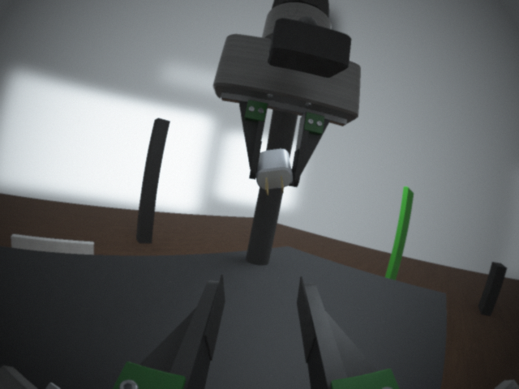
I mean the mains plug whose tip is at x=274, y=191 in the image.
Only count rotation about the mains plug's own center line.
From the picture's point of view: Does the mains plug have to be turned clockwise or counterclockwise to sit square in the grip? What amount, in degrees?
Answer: clockwise, 20°
